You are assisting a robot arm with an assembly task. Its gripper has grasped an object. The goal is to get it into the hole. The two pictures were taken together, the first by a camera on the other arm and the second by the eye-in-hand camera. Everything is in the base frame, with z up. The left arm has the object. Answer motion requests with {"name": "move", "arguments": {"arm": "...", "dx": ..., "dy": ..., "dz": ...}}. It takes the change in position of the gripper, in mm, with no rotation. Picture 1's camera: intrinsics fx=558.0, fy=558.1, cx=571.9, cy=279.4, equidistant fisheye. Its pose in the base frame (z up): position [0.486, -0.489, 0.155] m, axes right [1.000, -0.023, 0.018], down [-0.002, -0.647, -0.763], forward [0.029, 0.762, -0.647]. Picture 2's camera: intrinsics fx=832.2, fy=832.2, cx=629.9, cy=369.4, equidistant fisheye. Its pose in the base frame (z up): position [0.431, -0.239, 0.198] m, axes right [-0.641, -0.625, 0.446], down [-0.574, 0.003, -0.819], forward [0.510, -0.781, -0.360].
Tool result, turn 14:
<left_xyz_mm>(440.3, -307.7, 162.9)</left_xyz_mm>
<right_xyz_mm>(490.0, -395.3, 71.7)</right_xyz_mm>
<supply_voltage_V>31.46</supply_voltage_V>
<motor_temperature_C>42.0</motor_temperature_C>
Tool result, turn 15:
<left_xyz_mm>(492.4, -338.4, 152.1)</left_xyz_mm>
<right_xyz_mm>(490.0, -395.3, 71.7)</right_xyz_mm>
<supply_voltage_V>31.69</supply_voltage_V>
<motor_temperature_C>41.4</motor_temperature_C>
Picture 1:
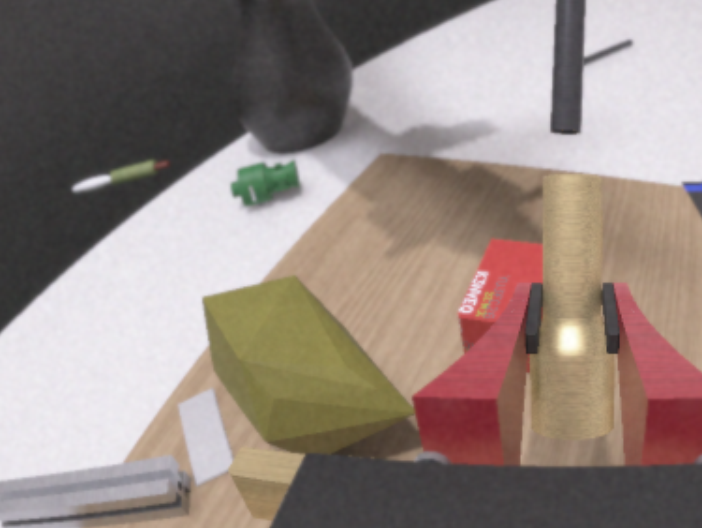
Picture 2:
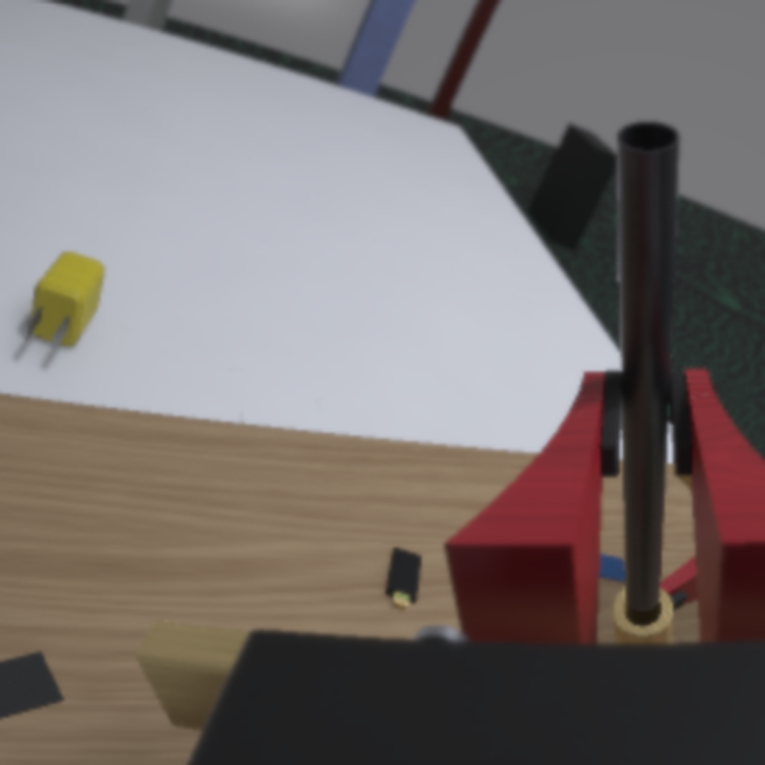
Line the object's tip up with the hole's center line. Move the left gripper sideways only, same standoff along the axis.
{"name": "move", "arguments": {"arm": "left", "dx": 1.5, "dy": -0.9, "dz": 0.7}}
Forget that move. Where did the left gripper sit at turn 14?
(440.3, -307.7, 162.9)
